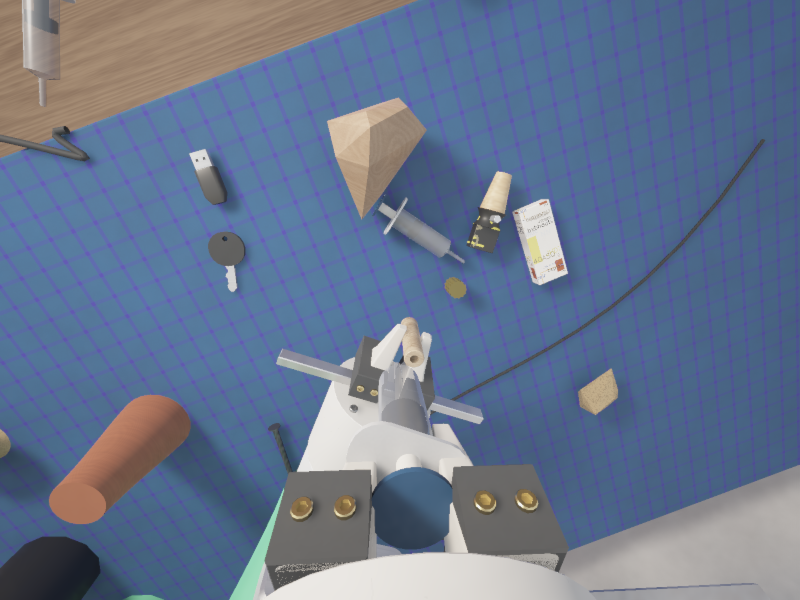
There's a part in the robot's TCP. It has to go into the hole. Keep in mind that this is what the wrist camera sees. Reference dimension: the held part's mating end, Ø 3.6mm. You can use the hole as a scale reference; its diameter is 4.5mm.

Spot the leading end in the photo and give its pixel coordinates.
(396, 365)
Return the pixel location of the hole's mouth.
(414, 359)
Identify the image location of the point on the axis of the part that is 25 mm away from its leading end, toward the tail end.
(399, 389)
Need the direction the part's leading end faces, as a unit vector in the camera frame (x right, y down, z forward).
[-0.05, -0.19, 0.98]
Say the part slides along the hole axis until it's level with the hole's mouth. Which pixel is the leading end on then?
(396, 351)
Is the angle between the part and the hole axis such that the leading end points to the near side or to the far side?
Far side
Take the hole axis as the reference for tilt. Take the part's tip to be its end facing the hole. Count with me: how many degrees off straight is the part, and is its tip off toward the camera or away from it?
12 degrees, away from the camera.
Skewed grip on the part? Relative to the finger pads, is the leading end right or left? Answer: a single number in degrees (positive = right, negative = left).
-1
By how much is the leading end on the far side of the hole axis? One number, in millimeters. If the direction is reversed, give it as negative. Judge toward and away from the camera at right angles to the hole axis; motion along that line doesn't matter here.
-5.4
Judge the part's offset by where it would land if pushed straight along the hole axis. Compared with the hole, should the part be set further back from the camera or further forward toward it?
Further back
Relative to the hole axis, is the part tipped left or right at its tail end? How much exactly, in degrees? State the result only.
Right, 2°
